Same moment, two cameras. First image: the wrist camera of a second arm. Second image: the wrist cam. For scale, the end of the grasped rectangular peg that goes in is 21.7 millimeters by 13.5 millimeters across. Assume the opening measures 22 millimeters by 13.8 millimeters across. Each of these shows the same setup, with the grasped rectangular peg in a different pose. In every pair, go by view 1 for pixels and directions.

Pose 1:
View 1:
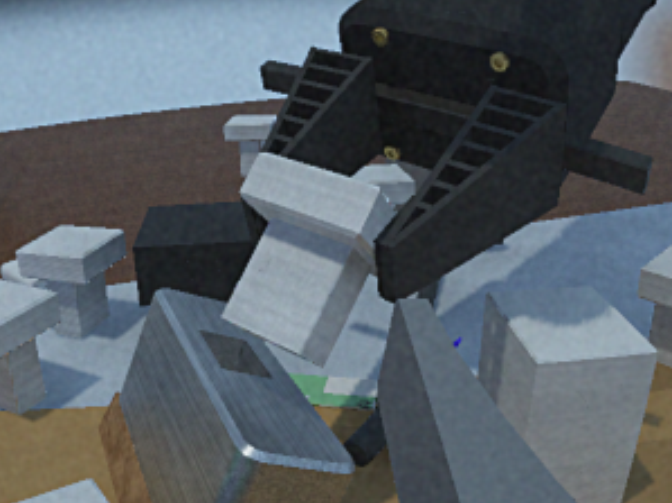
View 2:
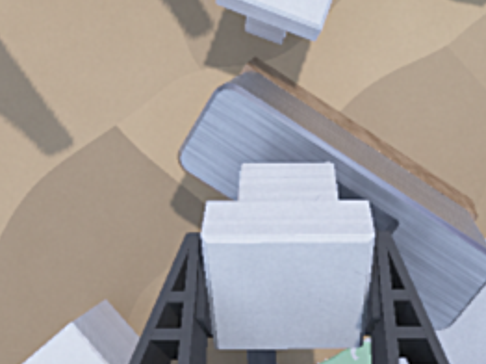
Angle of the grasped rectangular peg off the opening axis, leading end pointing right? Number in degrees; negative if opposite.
-5.2
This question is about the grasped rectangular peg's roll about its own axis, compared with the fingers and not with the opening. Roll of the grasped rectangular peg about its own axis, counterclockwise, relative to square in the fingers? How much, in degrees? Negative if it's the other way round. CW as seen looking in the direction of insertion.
0.0
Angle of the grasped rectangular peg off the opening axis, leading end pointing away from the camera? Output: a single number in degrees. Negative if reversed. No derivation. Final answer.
-19.9
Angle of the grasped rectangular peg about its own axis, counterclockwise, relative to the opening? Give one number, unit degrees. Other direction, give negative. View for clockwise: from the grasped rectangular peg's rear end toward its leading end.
32.0
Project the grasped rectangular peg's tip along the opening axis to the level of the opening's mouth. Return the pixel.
[252, 390]

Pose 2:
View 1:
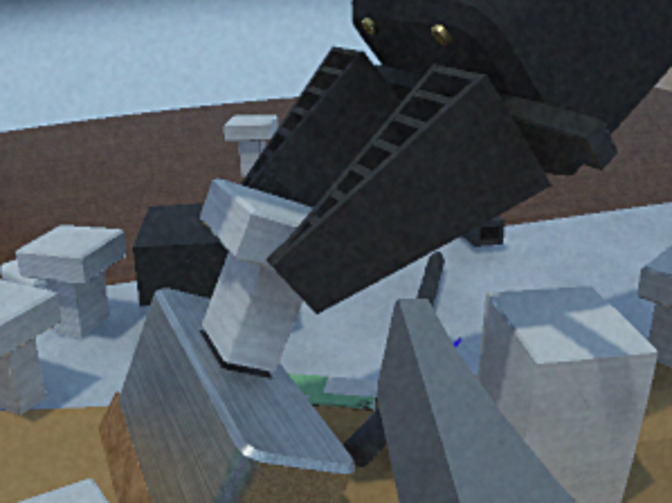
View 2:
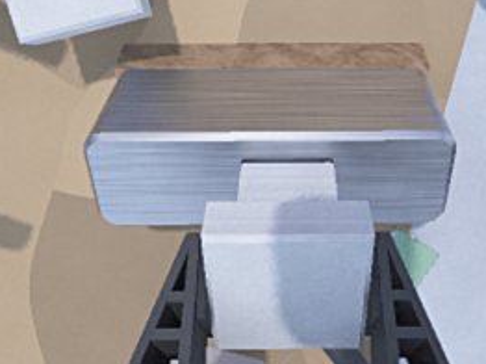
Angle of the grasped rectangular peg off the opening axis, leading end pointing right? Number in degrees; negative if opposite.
0.0
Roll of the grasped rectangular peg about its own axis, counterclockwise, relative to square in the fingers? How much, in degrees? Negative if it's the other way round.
0.0
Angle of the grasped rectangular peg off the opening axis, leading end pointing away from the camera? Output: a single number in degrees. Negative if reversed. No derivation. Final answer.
0.0
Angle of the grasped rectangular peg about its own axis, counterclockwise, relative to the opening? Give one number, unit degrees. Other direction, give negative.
0.0
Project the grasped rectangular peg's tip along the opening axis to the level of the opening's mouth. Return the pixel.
[234, 353]

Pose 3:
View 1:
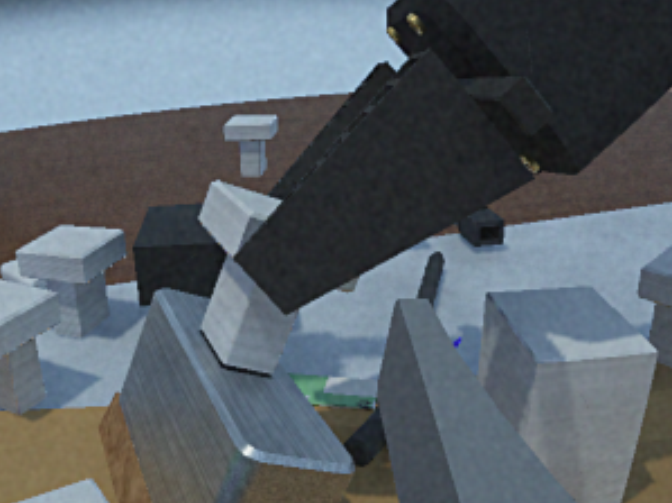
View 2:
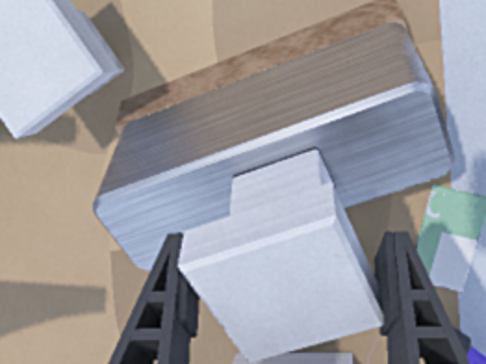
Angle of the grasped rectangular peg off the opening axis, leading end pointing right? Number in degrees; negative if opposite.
0.0
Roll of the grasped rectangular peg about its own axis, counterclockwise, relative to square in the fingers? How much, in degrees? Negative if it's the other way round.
22.0
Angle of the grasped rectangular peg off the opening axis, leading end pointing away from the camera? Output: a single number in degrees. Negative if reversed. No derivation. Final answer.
-0.1
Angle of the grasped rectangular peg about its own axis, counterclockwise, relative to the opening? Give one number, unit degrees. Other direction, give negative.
0.0
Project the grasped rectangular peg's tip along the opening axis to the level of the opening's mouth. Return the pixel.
[234, 353]

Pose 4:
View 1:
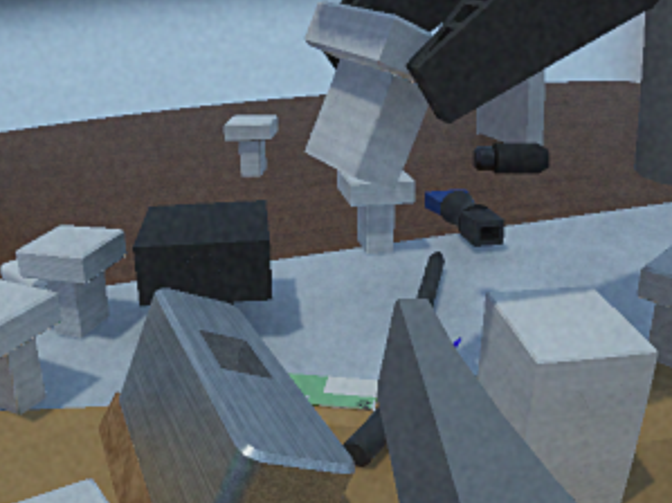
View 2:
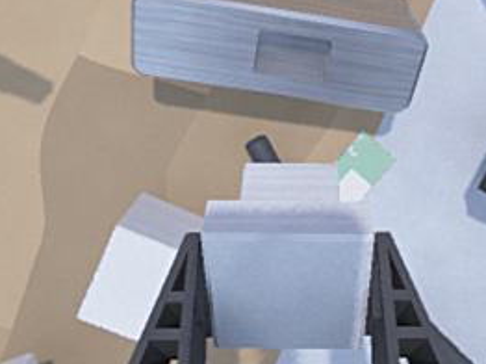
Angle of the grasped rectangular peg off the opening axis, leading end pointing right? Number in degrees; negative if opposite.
-0.7
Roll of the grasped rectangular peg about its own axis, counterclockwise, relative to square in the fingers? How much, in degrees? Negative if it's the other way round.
0.0
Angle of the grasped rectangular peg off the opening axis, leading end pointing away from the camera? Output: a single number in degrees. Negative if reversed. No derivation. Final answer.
1.4
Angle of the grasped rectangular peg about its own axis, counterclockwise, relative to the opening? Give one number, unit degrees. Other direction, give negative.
9.8
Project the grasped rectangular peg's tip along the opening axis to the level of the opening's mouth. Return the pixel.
[273, 360]
